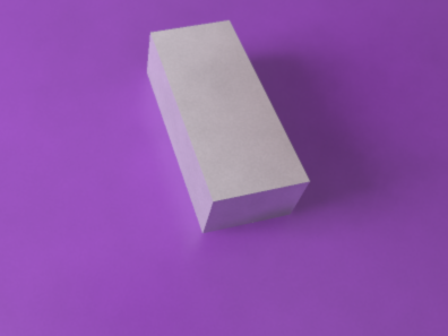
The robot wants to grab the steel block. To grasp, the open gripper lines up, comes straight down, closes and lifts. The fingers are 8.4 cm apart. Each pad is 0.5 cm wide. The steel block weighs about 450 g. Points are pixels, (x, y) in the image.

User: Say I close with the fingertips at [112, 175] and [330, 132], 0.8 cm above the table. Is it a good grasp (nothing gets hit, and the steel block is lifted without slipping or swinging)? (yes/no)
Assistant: yes
